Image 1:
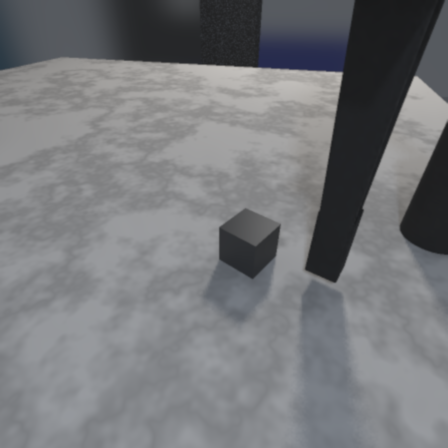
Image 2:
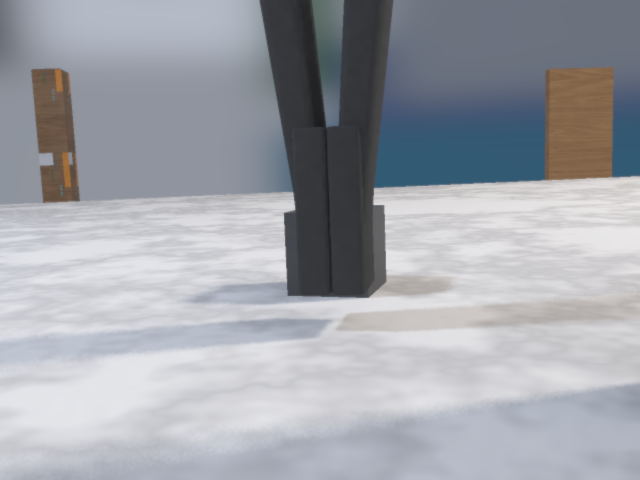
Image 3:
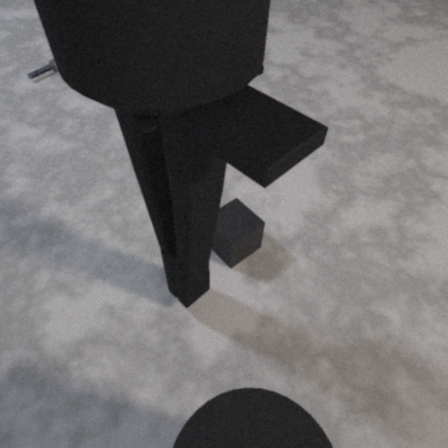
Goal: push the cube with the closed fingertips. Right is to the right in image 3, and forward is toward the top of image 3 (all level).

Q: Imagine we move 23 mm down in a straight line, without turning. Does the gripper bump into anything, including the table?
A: Yes
